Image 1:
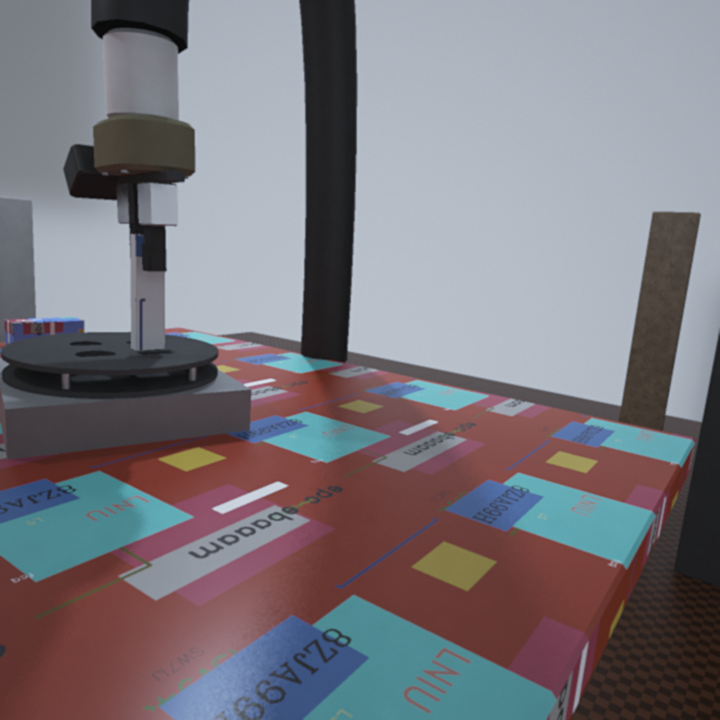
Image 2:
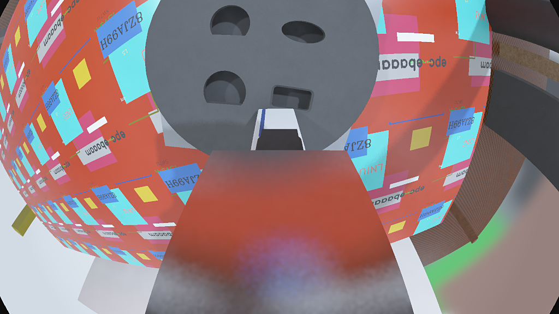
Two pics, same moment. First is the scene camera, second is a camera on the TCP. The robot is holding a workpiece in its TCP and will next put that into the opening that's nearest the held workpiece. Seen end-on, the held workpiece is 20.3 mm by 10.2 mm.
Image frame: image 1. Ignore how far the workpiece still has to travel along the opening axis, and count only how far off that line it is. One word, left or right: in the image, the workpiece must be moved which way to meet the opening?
right
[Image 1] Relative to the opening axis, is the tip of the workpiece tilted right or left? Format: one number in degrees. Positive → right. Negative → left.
0
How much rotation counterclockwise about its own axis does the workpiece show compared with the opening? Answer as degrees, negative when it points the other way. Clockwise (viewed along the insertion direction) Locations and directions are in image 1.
8
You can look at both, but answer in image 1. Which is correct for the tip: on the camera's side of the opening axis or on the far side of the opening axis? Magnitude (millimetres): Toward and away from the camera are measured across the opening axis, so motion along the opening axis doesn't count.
12.1 mm to the camera's side
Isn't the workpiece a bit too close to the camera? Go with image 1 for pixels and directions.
Yes
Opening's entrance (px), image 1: (155, 351)
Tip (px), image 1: (147, 348)
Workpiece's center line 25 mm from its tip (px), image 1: (148, 312)
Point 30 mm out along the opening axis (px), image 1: (155, 310)
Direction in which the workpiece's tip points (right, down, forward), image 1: [-0.07, 0.98, 0.19]
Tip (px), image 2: (276, 116)
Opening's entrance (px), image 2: (292, 99)
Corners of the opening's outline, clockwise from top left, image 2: (274, 86), (312, 92), (308, 111), (271, 106)
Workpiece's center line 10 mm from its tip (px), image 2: (276, 123)
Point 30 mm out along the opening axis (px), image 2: (298, 118)
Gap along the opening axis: 4.6 mm
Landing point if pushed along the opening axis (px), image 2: (275, 114)
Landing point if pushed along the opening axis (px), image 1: (147, 355)
